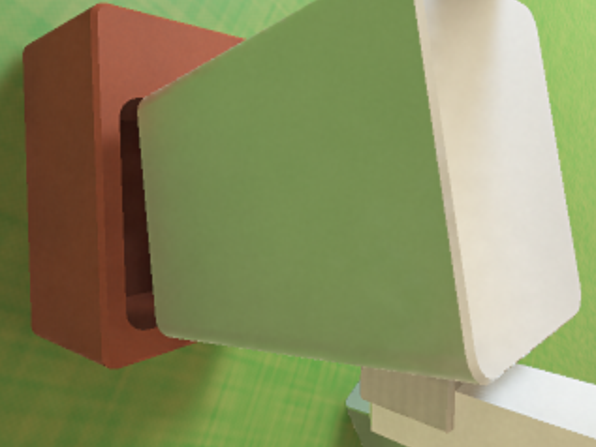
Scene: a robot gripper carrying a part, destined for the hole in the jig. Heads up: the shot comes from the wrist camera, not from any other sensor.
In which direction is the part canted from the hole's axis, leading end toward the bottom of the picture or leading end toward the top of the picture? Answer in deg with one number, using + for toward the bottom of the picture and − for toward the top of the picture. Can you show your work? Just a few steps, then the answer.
Leading end at (224, 208)
50 mm back along its center line: (377, 179)
If it were straight, that would be at (389, 208)
The difference has a component of 28.8 px toward the top of the picture
At about 5.45 px/mm, that's 28.8 / 5.45 = 5.3 mm
Its tail end leans asin(5.3 / 50) = 6° that way, so its leading end points toward the bottom of the picture
=> 6
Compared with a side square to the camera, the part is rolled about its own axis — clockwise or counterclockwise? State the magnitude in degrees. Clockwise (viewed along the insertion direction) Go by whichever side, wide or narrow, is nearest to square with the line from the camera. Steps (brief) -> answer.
Across its leading end, its midline runs from (213, 104) to (235, 315)
Square to the camera, that would run from (206, 104) to (243, 313)
So it's rolled about 5° clockwise
=> 5° clockwise
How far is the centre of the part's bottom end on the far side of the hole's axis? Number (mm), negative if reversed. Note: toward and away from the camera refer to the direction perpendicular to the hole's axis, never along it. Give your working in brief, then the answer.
Leading end at (224, 208), hole at (200, 208)
Gap along the axis ≈ 10.9 mm
Pushed straight in, it lands at (199, 208)
Its miss has a component of 1.0 px to the near side
Scale that way ≈ 3.35 px/mm
Offset = 1.0 / 3.35 = 0.3 mm
=> -0.3
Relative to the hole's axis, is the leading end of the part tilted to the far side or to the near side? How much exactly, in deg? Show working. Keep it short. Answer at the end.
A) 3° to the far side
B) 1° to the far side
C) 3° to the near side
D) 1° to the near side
If it were straight, the part would be seen about 36° from end-on
It's seen about 33° from end-on
Its tail end leans 36 - 33 = 3° to the near side, so its leading end points to the far side
=> A
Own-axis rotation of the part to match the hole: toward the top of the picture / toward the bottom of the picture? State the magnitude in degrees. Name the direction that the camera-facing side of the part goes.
0°
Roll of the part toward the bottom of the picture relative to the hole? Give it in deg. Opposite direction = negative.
0
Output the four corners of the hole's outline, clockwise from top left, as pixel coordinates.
(118, 95), (256, 110), (264, 296), (127, 335)
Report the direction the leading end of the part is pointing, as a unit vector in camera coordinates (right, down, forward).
[-0.75, 0.15, 0.65]
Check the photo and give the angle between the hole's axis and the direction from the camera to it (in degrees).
33
